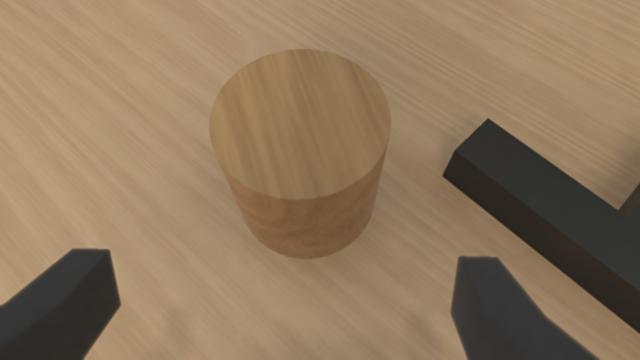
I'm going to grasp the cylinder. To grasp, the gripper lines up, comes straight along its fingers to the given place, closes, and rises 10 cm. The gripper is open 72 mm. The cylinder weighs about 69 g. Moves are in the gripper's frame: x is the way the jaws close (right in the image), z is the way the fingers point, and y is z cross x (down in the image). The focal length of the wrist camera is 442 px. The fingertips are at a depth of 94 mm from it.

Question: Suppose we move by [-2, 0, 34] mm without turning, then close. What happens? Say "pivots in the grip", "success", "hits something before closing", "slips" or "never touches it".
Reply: slips
